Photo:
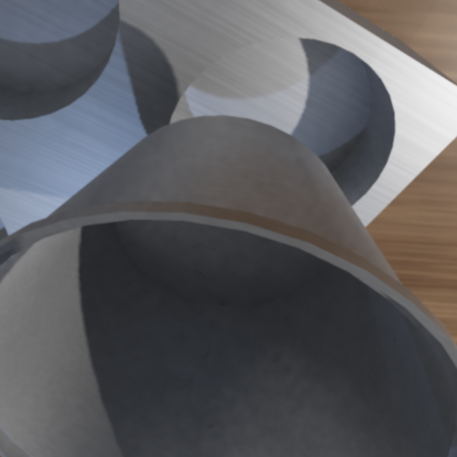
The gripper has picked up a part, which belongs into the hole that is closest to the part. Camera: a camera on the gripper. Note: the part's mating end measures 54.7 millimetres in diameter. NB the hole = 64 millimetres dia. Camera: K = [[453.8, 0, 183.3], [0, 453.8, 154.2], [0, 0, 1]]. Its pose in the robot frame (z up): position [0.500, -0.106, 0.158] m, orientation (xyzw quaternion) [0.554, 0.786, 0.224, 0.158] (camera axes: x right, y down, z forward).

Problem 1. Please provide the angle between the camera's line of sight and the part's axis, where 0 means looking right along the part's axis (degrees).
37

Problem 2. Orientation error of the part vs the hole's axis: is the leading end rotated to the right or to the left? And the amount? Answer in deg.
9° right

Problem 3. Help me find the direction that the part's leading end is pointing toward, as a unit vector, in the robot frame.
[-0.01, 0.18, -0.98]

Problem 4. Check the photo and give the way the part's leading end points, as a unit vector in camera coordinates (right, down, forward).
[0.18, -0.48, 0.86]

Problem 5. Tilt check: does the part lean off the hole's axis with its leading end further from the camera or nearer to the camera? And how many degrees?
5° further

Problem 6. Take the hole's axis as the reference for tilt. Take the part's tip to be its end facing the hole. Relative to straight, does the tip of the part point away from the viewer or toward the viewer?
away

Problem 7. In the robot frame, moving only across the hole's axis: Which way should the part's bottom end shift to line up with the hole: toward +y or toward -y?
+y

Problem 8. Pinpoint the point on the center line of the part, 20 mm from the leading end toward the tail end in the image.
(211, 283)

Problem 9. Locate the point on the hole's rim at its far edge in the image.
(294, 231)

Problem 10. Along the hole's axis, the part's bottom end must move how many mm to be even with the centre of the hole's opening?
27.8 mm

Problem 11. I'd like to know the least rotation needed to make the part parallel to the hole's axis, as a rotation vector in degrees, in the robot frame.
[-10, -1, 0]

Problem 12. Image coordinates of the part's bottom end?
(222, 222)

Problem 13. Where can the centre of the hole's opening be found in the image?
(279, 148)
